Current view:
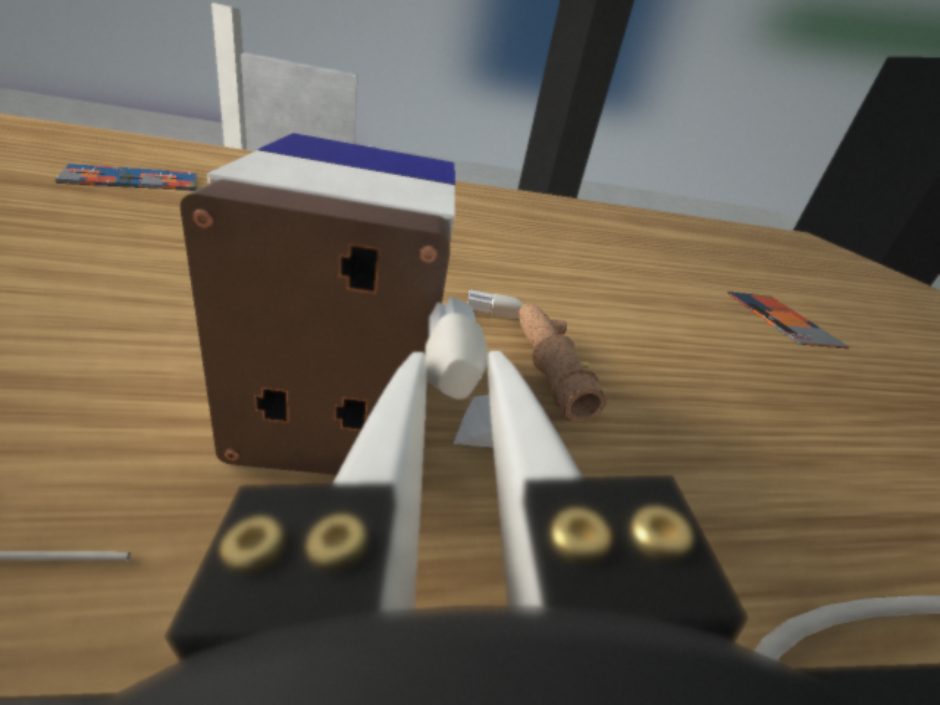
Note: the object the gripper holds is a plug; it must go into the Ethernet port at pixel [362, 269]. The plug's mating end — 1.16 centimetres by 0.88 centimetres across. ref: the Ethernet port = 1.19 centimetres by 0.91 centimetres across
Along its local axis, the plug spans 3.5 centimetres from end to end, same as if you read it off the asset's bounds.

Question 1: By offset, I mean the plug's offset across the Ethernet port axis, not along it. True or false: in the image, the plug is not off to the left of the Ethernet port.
True

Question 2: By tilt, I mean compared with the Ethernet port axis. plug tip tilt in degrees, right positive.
-1.6

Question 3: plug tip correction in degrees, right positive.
1.6

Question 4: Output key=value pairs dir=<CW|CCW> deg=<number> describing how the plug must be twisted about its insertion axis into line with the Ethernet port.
dir=CCW deg=20.0

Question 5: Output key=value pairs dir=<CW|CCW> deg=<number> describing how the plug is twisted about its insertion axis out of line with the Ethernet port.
dir=CW deg=20.0

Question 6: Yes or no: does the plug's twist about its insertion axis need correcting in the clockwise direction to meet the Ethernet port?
No

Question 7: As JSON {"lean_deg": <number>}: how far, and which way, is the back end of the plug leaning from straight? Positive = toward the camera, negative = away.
{"lean_deg": 6.4}

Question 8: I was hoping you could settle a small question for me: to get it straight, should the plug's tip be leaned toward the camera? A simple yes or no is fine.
Yes

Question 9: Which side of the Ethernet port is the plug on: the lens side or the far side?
the far side

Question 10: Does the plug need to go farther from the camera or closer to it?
Closer to the camera, by 8.6 mm.
